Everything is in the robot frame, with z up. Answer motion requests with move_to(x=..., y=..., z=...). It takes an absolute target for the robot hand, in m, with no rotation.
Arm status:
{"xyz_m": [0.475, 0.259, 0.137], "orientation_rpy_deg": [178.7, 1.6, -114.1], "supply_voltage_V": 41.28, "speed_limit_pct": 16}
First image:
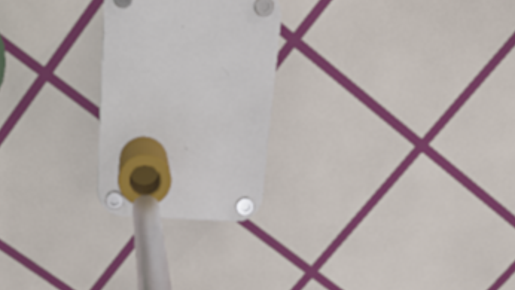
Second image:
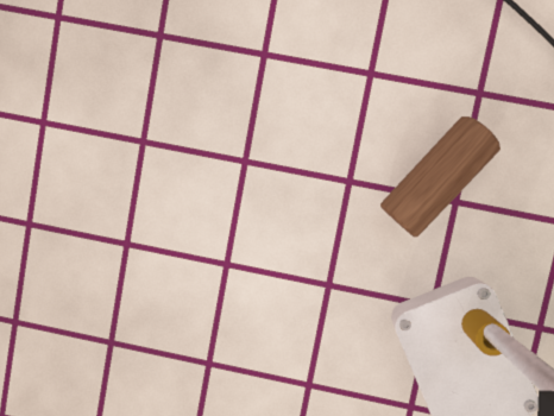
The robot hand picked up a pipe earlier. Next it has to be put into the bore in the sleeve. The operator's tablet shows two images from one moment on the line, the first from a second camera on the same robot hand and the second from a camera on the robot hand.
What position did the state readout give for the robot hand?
[0.475, 0.259, 0.137]
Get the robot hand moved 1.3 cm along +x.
move_to(x=0.488, y=0.259, z=0.137)
